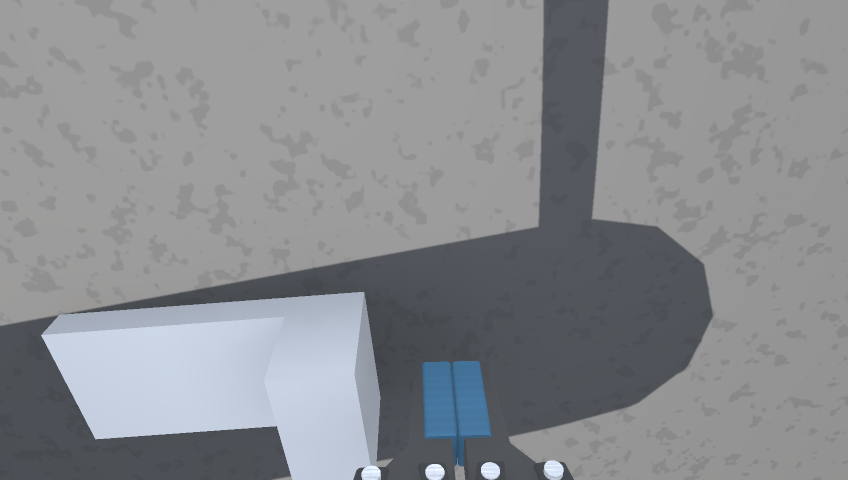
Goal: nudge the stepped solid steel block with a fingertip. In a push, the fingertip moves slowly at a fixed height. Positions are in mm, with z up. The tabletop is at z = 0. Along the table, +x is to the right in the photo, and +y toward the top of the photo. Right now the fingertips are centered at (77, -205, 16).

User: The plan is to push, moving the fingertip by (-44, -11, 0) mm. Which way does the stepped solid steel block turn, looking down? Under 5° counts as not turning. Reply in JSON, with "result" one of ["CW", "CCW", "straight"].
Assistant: {"result": "CW"}

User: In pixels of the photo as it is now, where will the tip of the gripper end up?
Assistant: (311, 404)

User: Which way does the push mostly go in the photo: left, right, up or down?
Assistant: left

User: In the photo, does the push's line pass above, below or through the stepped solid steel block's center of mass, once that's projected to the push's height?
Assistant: Below it

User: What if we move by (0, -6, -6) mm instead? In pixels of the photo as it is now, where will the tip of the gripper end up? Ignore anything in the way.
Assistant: (449, 377)

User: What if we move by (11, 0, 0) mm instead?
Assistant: (486, 376)
